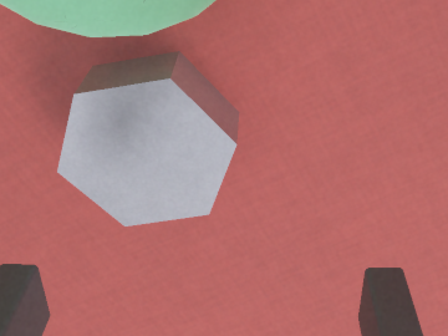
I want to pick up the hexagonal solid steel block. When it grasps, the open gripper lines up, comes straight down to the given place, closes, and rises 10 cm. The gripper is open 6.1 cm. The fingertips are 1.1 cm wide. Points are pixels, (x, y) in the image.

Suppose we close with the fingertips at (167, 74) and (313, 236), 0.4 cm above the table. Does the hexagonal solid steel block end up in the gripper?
No.
